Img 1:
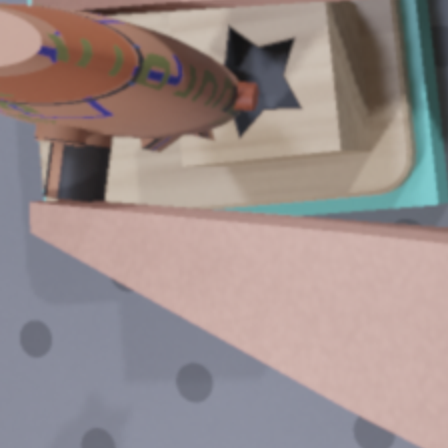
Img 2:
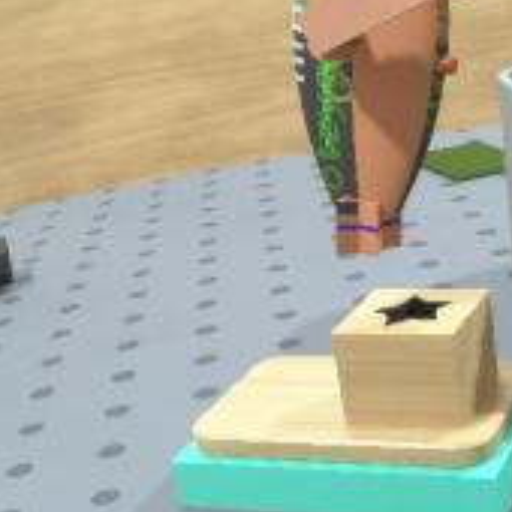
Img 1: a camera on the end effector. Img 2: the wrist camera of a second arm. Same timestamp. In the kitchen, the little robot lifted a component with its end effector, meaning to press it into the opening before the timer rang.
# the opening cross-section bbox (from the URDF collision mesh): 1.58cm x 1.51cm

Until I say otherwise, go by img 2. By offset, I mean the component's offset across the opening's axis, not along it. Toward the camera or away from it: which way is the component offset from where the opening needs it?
Toward
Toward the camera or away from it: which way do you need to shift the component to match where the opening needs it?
Away
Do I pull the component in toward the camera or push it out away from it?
Push it out away from the camera, 1.5 mm.
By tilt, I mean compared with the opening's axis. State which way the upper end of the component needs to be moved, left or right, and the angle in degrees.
Left, 7 degrees
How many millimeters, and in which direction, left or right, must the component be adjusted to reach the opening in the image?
6.9 mm, right
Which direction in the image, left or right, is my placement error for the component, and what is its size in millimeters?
Left, 6.9 mm
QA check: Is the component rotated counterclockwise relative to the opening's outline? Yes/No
No
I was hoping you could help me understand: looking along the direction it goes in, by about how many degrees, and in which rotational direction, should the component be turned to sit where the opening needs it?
12° counterclockwise
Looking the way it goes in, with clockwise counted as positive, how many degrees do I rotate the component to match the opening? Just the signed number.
-12
